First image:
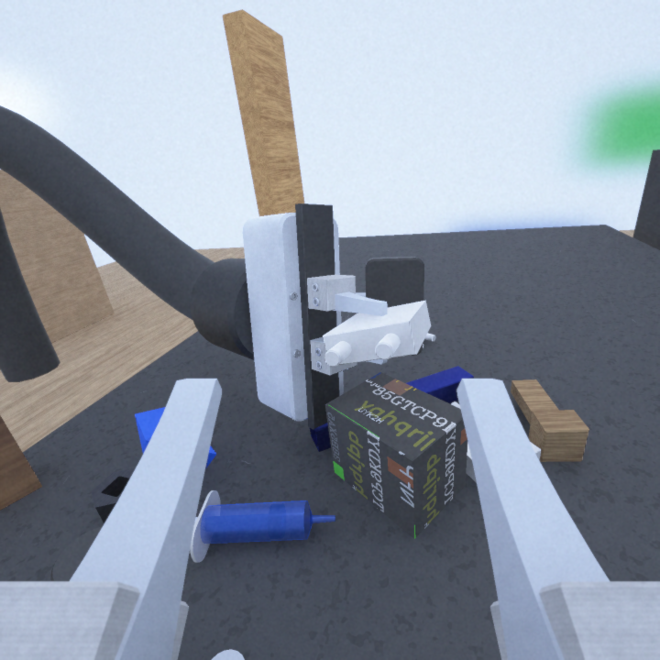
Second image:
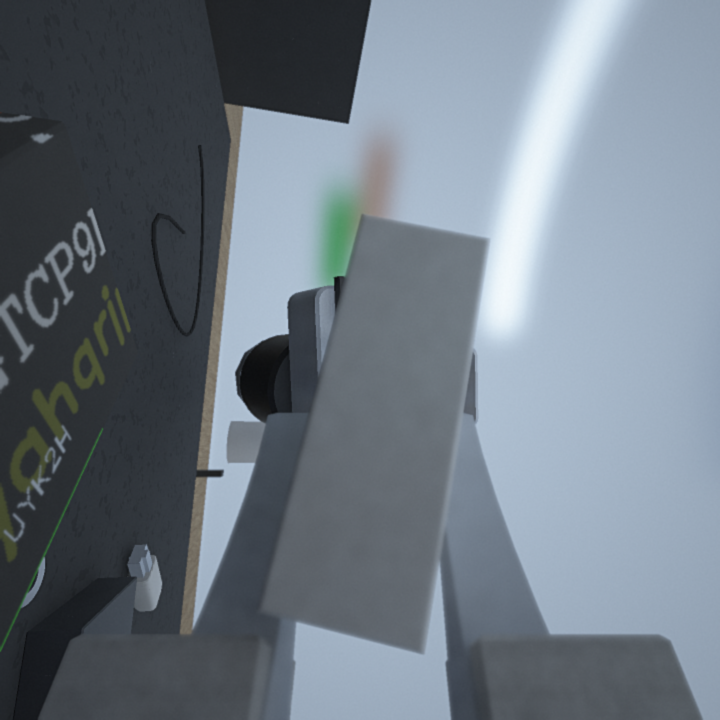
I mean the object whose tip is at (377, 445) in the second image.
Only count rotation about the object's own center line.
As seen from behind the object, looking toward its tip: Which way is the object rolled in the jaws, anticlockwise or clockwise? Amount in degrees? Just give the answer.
13 degrees clockwise
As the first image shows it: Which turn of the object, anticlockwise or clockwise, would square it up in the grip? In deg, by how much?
13 degrees clockwise
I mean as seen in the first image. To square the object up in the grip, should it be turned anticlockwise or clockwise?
Clockwise
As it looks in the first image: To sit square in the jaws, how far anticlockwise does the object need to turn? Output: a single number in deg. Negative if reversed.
-13
